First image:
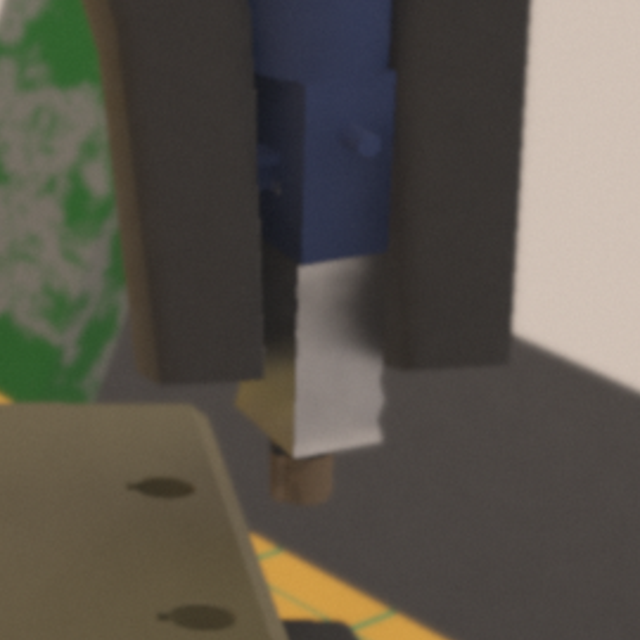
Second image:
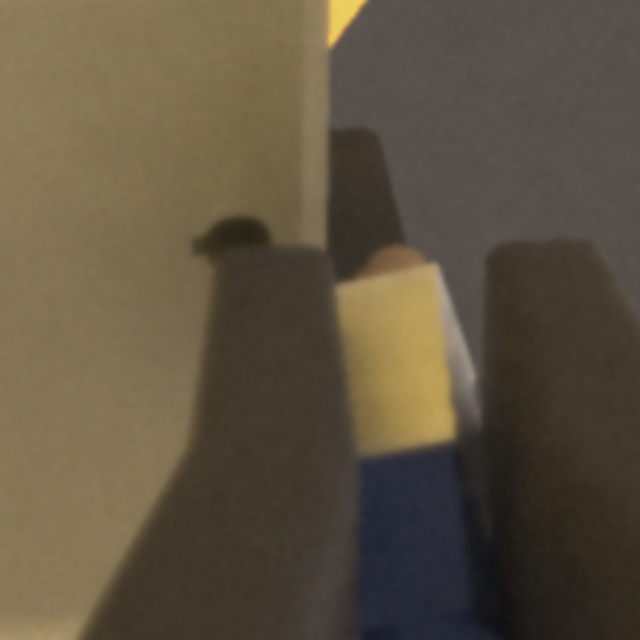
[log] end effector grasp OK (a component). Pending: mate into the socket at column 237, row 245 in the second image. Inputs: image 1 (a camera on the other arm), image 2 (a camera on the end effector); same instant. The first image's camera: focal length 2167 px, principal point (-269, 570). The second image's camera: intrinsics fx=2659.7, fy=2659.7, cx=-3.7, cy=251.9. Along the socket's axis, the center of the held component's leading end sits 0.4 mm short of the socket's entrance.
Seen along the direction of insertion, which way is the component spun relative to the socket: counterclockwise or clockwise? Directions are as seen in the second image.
It's spun counterclockwise.
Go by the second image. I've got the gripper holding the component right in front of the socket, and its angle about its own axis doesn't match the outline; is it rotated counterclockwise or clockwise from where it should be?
It's rotated 16° counterclockwise from where it should be.
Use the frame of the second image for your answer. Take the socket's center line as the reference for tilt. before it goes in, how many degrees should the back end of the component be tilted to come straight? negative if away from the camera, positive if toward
+4°
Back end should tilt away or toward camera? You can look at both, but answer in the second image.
toward
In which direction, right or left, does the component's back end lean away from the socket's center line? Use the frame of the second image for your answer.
left
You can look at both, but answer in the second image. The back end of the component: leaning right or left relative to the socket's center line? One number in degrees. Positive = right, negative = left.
-5
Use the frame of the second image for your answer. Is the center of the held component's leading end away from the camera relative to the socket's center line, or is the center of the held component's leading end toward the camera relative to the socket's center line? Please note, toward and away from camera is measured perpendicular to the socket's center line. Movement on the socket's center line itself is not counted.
away
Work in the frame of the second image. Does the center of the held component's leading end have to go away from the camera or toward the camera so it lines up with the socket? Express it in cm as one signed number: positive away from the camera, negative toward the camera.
-0.41
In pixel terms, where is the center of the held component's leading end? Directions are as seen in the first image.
(304, 494)
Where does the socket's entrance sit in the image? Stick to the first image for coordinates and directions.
(164, 487)
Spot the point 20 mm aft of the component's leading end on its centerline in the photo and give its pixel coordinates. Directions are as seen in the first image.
(311, 257)
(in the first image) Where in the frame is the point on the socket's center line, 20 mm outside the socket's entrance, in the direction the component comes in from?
(180, 246)
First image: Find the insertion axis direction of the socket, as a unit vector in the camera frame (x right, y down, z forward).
[0.02, 0.92, 0.40]
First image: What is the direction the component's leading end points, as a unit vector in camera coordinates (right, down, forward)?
[0.10, 0.88, 0.47]
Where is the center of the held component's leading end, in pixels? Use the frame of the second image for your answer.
(396, 266)
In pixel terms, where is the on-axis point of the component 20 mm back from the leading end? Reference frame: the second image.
(417, 486)
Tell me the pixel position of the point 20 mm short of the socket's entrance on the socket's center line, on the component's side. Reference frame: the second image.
(269, 445)
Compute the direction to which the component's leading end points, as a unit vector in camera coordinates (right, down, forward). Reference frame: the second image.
[0.04, -0.68, 0.73]
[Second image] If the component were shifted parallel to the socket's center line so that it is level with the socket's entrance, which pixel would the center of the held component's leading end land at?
(395, 262)
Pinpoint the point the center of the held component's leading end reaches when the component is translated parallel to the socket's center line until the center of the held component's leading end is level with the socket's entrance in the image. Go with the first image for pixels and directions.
(304, 499)
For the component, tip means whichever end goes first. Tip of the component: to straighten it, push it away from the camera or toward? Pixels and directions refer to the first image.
Toward
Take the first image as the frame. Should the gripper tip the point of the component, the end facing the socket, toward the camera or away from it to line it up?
Toward the camera
